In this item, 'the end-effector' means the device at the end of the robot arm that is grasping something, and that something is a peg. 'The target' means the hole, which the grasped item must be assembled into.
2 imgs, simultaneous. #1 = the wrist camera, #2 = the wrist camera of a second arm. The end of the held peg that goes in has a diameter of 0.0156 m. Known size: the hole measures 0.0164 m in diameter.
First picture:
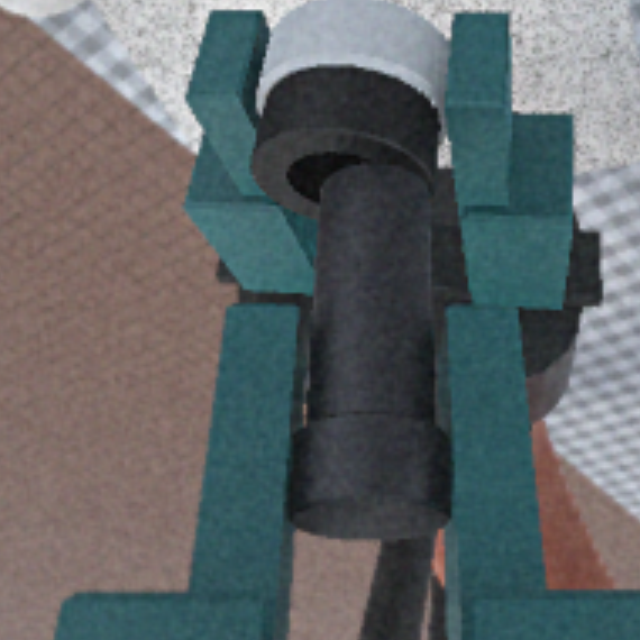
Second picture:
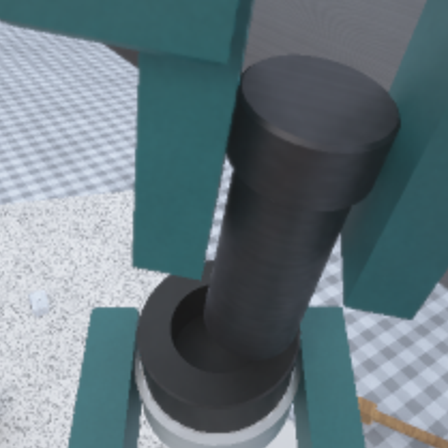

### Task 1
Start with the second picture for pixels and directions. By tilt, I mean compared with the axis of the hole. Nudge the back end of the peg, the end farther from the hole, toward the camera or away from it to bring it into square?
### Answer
Toward the camera

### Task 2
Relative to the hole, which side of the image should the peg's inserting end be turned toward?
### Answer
Right

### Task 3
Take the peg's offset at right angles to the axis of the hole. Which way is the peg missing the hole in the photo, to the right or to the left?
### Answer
It's missing it to the right.

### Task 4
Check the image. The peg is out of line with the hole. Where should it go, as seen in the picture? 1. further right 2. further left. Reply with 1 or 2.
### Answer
2

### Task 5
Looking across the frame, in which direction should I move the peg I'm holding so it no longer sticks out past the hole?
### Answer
To the left.

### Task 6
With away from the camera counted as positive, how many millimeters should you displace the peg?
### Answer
-0.9 mm

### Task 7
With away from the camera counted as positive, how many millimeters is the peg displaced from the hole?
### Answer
0.9 mm
